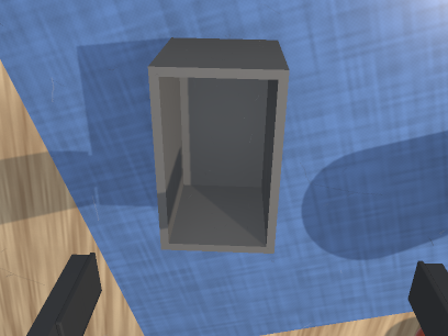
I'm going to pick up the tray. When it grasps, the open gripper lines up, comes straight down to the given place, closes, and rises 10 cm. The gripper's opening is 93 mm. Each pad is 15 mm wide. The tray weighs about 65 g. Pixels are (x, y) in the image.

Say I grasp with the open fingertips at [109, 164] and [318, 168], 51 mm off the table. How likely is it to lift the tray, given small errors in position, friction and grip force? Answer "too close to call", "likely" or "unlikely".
likely
